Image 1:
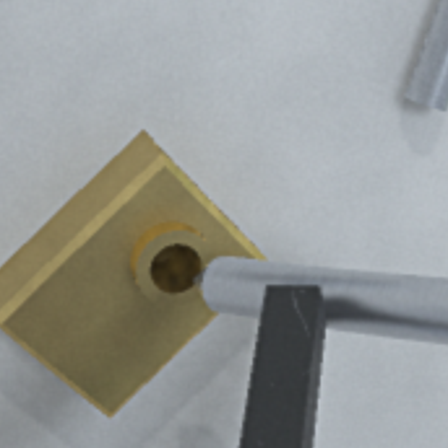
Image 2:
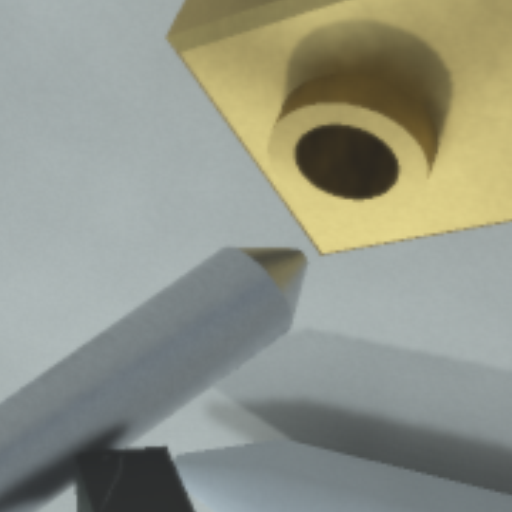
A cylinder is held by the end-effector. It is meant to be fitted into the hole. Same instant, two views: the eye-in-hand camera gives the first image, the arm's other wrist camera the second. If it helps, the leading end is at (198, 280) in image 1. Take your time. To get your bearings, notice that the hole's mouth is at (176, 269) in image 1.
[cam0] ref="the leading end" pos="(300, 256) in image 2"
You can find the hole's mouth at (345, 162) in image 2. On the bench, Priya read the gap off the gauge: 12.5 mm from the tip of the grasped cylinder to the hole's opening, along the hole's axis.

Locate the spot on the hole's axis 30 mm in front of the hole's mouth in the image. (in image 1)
(221, 334)

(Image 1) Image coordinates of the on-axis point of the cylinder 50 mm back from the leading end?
(429, 309)

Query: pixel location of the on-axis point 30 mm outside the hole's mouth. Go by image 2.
(268, 371)

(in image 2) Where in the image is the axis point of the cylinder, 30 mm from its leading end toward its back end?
(69, 420)

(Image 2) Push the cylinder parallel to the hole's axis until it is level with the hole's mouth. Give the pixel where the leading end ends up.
(330, 176)

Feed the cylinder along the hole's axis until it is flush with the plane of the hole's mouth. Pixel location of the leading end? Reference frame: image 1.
(180, 256)

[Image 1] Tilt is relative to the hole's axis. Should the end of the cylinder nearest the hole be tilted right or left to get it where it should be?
right

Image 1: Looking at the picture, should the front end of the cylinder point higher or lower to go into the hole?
higher

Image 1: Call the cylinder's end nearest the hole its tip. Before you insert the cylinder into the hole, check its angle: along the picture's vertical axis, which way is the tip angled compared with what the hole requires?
Down

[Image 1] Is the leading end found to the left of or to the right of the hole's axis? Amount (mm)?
Right, 1.2 mm

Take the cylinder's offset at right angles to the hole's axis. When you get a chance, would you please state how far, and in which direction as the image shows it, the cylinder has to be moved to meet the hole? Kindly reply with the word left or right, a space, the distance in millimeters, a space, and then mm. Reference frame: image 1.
left 1.2 mm
